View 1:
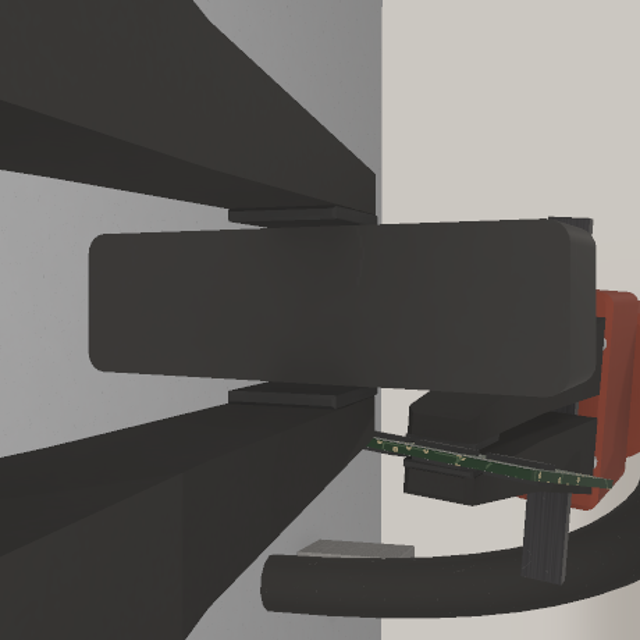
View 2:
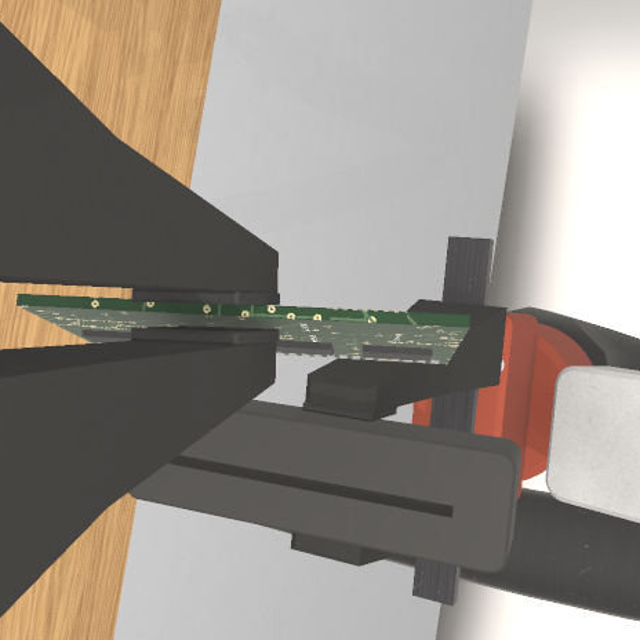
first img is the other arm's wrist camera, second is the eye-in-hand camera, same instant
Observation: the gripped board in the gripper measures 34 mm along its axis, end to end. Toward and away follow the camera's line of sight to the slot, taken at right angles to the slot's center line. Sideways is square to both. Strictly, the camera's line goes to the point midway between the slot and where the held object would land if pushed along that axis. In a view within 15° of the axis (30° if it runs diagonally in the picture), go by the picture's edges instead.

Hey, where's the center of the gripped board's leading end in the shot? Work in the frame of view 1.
(370, 442)
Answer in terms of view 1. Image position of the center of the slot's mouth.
(331, 295)
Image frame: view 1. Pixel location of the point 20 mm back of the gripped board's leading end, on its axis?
(431, 451)
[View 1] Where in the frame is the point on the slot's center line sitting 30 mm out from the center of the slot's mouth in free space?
(408, 294)
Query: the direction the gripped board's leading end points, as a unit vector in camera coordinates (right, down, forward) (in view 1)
[-0.60, -0.21, -0.77]
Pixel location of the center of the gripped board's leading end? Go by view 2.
(263, 349)
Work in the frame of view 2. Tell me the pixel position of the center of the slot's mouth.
(287, 480)
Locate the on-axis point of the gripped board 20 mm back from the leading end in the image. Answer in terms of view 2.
(246, 328)
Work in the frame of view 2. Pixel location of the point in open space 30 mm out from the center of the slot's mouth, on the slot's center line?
(227, 517)
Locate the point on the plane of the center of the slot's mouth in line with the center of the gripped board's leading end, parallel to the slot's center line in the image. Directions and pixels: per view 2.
(293, 345)
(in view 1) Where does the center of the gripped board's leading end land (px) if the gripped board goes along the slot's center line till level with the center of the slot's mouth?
(323, 459)
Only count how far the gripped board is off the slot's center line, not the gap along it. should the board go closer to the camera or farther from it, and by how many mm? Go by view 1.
closer to the camera, 7 mm
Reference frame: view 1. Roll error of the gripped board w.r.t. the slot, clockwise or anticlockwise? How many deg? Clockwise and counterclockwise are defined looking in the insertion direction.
4.3° anticlockwise
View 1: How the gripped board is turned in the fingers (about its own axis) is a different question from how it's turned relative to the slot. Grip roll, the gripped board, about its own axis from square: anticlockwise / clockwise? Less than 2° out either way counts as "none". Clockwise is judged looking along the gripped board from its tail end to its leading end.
none
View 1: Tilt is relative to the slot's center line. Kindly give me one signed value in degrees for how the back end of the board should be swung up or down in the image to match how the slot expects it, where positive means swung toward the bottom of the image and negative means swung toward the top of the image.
-14.2°
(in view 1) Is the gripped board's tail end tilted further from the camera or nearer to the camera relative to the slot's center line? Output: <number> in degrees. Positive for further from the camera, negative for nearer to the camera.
-7.9
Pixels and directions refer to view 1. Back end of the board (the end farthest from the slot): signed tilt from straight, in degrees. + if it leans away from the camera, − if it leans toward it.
-7.9°
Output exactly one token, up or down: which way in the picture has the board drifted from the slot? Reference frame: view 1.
down
